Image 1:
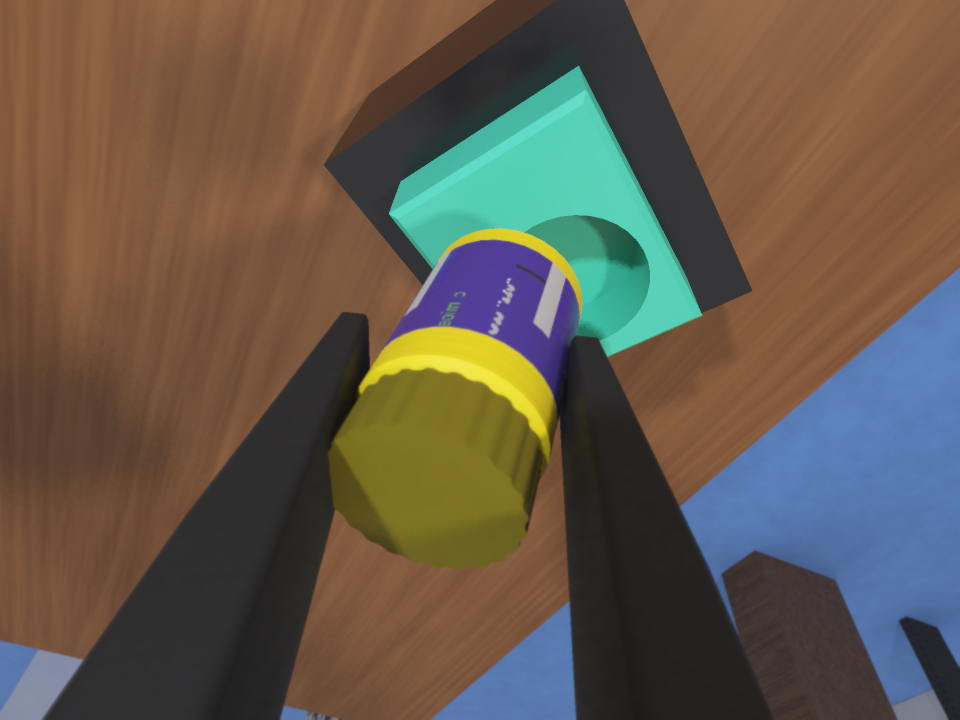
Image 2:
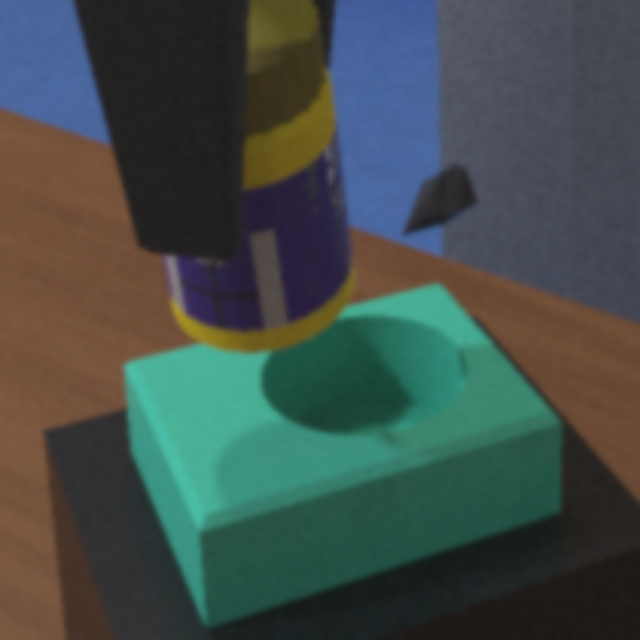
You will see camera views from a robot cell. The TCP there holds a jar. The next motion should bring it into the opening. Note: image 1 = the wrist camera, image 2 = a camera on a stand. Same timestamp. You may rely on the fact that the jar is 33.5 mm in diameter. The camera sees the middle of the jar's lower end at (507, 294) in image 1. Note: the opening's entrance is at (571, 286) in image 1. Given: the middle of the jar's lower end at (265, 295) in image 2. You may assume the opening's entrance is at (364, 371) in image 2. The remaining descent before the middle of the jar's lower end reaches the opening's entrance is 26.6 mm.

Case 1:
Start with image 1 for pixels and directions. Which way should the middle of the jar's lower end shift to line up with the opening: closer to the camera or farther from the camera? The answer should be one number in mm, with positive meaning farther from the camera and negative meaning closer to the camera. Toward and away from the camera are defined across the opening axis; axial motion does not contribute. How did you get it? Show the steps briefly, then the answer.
Image 1: leading end at (507, 294), opening at (571, 286)
Image 2: leading end at (265, 295), opening at (364, 371)
Let g be the gap along the axis, d the offset away from image 1's camera, and s the offset to the right in image 1
s ≈ -15.6 mm
In image 1 it looks -0.2 mm out along the axis: 0.54 g + 0.84 d + 0.07 s = -0.2
In image 2 it looks 14.6 mm out along the axis: 0.83 g - 0.06 d + 0.55 s = 14.6
Solving: g = 26.8 mm, d = -16.1 mm
Final answer: 16.1
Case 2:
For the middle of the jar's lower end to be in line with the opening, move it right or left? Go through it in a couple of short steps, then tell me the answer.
Leading end at (507, 294), opening at (571, 286)
Gap along the axis ≈ 26.6 mm
Pushed straight in, it lands at (508, 237)
Its miss has a component of 60.0 px left
Scale that way ≈ 3.85 px/mm
Offset = 60.0 / 3.85 = 15.6 mm
Final answer: Right
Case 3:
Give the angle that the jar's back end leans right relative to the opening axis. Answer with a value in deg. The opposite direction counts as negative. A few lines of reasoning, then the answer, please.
Leading end at (507, 294)
50 mm back along its center line: (439, 459)
If it were straight, that would be at (503, 470)
The difference has a component of 62.1 px left
At about 6.3 px/mm, that's 62.1 / 6.3 = 9.9 mm
Its back end leans asin(9.9 / 50) = 11° that way, so its leading end points right
Final answer: -11
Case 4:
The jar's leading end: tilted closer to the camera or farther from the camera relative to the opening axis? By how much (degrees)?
2 degrees farther
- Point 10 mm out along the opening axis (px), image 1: (574, 307)
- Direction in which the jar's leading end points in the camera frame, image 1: [0.25, -0.60, 0.76]
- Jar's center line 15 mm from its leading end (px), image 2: (255, 231)
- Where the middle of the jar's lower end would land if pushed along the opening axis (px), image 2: (272, 418)
